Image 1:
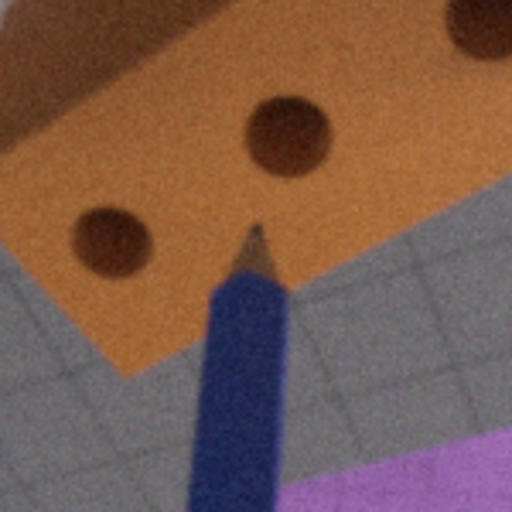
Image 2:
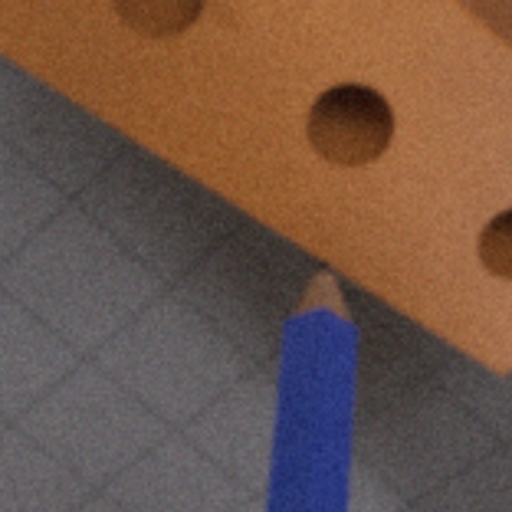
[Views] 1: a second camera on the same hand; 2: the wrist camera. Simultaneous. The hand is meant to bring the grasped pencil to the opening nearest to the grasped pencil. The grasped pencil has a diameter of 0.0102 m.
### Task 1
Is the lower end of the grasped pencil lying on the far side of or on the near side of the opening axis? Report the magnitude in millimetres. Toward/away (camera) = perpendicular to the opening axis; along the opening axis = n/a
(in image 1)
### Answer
near side, 4 mm
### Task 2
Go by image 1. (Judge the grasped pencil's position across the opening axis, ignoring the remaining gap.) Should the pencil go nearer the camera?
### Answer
No
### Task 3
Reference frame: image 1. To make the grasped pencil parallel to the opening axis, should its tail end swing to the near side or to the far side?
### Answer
far side
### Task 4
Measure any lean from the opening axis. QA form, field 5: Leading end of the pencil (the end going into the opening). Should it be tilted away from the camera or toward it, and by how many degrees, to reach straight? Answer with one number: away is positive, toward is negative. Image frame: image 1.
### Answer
-2°
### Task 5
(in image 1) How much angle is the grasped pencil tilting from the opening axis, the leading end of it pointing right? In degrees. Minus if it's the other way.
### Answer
-1
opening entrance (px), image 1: (288, 137)
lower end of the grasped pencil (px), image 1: (256, 225)
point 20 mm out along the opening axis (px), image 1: (280, 227)
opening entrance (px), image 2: (350, 126)
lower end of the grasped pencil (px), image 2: (325, 262)
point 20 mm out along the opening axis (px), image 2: (351, 208)
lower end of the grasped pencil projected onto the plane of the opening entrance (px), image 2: (326, 153)
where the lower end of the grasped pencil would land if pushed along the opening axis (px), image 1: (269, 106)
